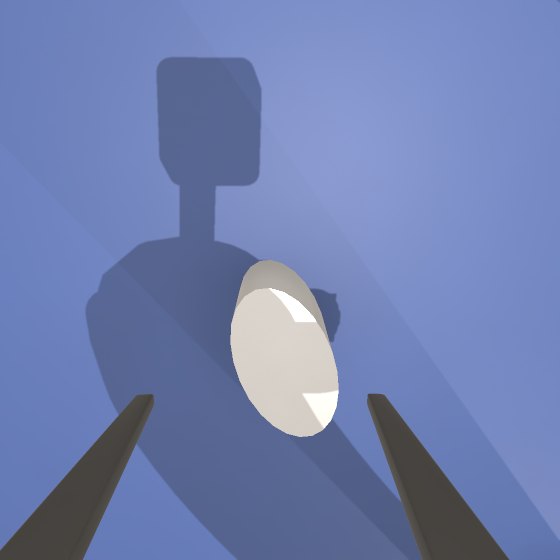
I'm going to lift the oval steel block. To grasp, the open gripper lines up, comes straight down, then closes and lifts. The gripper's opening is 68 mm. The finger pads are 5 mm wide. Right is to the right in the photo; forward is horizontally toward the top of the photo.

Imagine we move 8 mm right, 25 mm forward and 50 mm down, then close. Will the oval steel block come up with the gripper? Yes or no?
No

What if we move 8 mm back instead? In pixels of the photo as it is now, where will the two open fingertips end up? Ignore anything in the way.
(156, 420) and (365, 420)

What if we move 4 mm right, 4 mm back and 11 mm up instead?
(159, 431) and (388, 430)

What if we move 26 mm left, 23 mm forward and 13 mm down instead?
(80, 318) and (286, 318)

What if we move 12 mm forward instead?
(150, 366) and (369, 366)

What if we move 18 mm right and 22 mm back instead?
(213, 456) and (416, 455)

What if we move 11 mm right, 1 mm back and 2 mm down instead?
(190, 399) and (398, 398)

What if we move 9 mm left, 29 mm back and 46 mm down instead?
(167, 397) and (320, 397)
